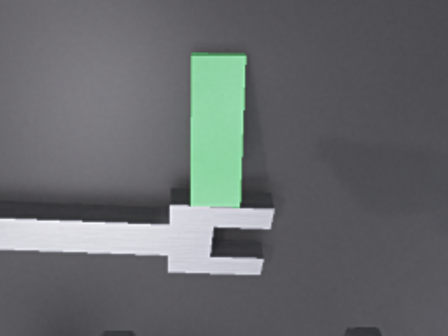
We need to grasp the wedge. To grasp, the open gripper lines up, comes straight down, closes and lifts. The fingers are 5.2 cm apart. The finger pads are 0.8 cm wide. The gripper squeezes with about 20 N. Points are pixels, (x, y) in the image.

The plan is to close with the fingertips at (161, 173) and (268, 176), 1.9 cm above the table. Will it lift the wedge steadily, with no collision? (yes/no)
yes
